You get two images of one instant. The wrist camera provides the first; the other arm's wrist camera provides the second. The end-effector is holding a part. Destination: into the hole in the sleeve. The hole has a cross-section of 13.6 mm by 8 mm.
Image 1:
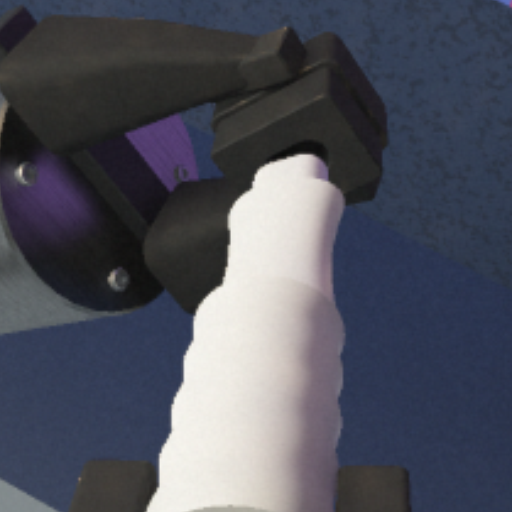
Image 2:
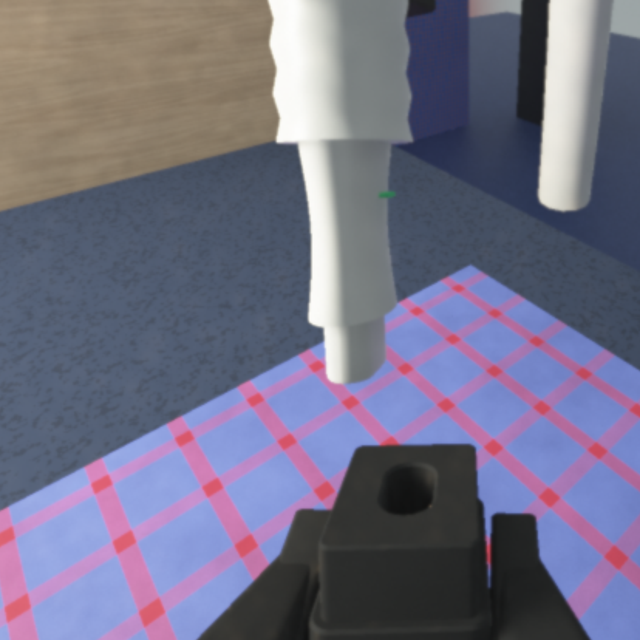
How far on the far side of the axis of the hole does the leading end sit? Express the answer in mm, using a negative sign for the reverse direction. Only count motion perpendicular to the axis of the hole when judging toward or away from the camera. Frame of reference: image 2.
+7
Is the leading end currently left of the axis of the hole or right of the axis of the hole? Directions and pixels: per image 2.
Left
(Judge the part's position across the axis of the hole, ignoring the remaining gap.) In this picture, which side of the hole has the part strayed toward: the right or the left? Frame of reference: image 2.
It has strayed toward the left.
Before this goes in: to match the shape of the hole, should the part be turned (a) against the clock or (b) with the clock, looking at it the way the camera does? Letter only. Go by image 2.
a
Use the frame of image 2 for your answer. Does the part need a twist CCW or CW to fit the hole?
It needs an 11° twist CCW.
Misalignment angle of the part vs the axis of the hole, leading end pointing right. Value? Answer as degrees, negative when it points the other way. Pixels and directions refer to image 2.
+1
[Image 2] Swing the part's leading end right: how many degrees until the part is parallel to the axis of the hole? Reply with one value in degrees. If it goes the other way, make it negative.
-1
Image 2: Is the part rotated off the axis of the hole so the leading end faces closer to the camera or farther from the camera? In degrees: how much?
Farther, 1°
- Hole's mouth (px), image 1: [297, 165]
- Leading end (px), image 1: [291, 175]
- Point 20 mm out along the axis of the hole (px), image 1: [290, 231]
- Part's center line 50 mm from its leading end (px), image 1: [257, 418]
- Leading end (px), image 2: [358, 368]
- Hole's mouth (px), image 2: [408, 486]
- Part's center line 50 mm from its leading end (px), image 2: [342, 50]
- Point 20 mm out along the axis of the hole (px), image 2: [407, 364]
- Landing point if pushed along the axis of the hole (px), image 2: [360, 468]
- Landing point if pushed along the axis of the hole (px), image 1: [297, 121]
